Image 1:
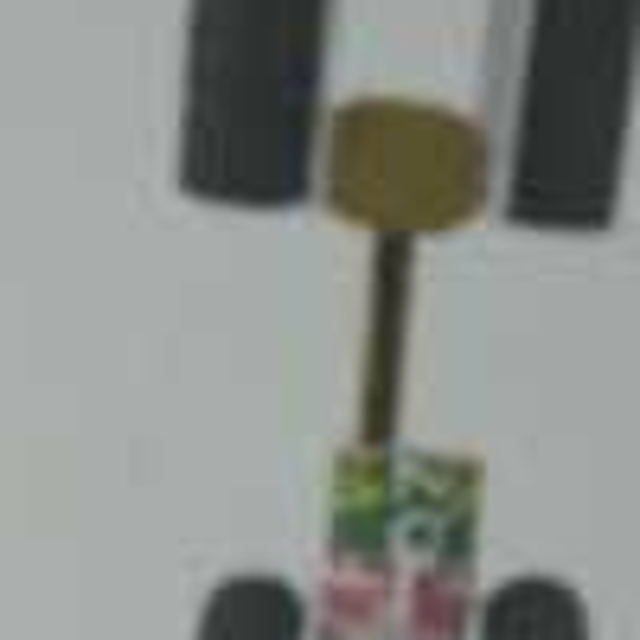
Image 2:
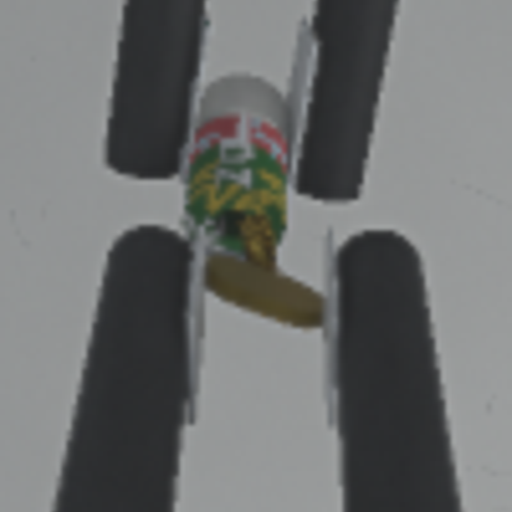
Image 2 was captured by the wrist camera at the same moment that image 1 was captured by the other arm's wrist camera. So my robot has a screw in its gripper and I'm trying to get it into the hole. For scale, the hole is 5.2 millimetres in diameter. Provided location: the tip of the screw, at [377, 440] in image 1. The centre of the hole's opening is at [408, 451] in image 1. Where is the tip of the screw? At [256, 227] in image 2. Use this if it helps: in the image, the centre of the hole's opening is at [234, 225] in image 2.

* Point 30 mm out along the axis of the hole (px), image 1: [435, 112]
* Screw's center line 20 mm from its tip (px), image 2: [262, 277]
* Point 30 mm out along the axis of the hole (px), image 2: [223, 388]
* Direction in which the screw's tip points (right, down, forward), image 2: [-0.06, -0.31, 0.95]
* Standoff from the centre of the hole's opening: 0.8 mm
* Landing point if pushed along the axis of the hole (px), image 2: [257, 223]
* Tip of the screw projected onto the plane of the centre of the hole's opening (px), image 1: [376, 449]

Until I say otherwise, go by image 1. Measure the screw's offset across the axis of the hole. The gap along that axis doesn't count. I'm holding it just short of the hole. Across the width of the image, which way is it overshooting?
To the left.

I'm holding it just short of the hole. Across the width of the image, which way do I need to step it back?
To the right.

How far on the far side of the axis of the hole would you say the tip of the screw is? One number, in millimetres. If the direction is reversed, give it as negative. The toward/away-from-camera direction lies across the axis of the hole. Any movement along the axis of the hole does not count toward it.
-0.8

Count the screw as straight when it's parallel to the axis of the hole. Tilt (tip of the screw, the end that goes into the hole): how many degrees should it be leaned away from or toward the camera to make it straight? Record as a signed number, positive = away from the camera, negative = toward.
-23°

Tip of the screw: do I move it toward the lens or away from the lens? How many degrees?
Toward the lens, 23°

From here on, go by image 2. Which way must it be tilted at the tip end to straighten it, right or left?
right

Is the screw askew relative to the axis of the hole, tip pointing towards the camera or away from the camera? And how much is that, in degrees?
Away, 23°

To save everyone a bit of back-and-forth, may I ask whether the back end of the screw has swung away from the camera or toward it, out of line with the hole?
Toward
